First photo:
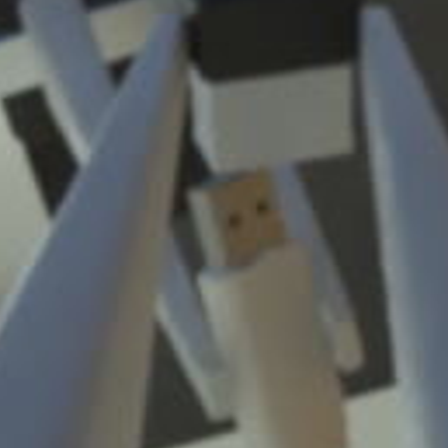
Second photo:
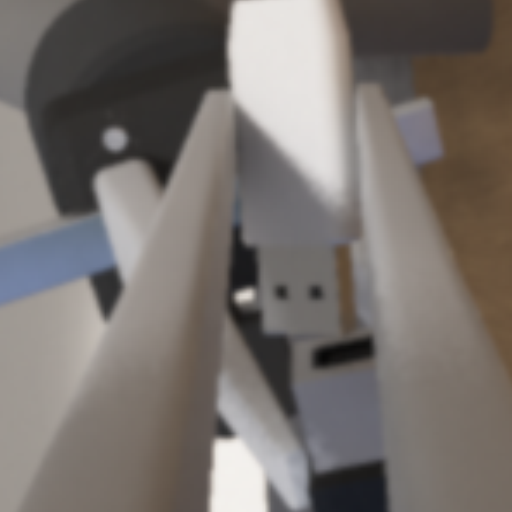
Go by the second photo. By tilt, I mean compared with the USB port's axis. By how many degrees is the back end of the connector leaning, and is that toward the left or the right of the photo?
10°, toward the right.
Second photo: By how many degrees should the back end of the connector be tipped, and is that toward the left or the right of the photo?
10°, toward the left.
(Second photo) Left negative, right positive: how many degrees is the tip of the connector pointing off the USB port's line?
-10°
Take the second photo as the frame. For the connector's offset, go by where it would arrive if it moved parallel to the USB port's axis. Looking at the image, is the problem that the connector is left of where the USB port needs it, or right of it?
It's left of it.
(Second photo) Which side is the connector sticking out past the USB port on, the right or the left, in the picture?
left
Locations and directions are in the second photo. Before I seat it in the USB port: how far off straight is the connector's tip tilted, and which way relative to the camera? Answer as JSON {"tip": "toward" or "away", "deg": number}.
{"tip": "toward", "deg": 15}
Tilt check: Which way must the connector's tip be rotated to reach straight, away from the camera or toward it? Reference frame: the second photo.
The tip must be rotated 15° away from the camera.
